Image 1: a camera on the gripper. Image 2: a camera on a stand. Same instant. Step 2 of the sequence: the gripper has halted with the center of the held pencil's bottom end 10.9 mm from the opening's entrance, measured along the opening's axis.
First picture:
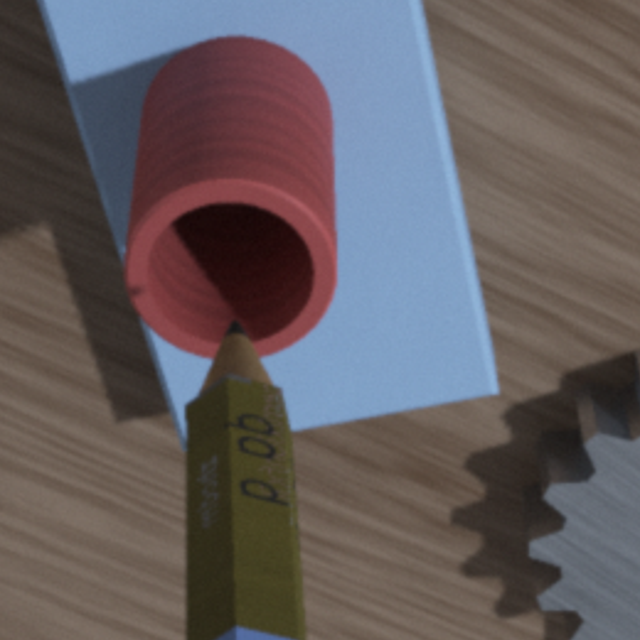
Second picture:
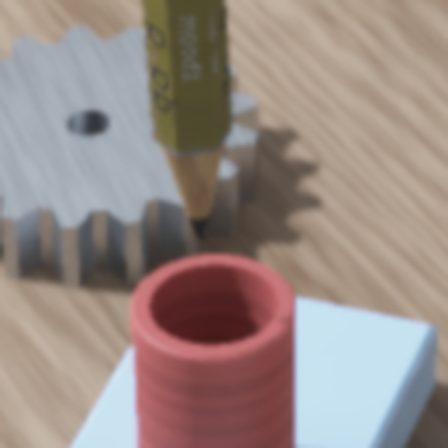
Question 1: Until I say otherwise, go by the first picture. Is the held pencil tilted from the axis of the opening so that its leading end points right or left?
Left

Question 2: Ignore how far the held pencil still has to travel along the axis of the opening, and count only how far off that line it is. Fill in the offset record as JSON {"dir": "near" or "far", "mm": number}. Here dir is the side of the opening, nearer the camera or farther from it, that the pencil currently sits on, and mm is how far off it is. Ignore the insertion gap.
{"dir": "near", "mm": 1.7}

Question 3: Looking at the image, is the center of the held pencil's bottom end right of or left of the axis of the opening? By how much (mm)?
0.6 mm right
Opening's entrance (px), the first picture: (230, 275)
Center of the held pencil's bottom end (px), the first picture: (235, 324)
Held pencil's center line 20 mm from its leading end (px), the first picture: (240, 459)
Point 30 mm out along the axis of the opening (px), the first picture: (222, 468)
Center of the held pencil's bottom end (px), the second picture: (199, 236)
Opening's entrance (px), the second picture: (213, 304)
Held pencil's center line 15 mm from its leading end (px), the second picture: (192, 129)
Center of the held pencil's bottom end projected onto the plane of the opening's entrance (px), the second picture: (201, 309)
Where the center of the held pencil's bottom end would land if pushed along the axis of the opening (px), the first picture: (237, 260)
